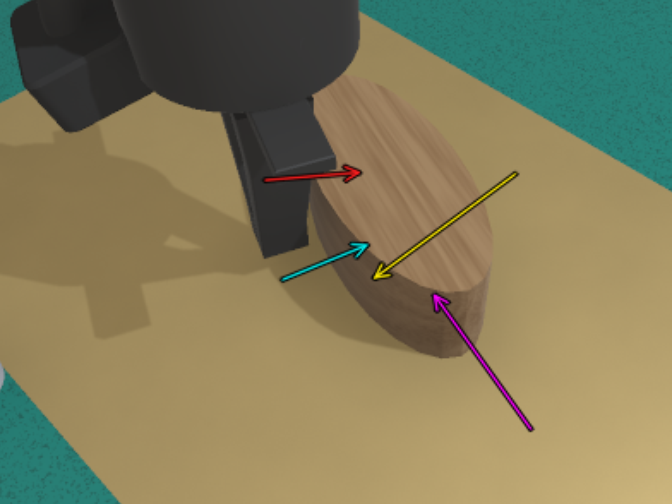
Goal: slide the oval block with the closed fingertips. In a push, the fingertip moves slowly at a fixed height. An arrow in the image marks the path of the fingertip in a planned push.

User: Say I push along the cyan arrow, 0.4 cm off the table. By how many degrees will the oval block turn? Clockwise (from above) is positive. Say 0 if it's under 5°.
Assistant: 0
